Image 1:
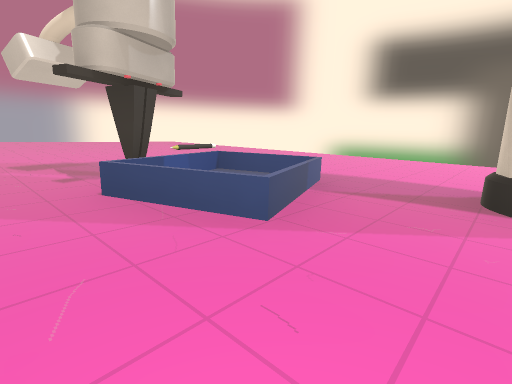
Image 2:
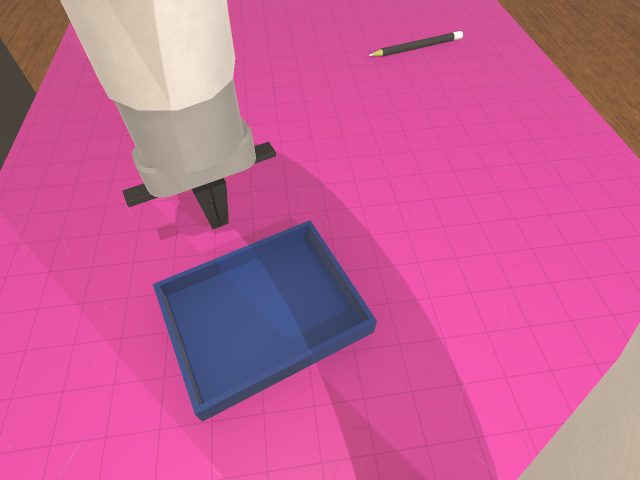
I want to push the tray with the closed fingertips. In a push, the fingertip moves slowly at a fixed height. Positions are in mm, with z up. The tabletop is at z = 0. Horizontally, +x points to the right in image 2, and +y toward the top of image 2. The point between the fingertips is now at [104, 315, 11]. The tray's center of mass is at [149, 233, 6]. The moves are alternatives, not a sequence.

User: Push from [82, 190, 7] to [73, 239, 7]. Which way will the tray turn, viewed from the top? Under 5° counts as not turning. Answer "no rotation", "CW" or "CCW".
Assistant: CW

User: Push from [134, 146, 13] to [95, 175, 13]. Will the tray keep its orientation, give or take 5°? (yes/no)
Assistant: no

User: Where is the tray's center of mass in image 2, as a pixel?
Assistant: [263, 310]
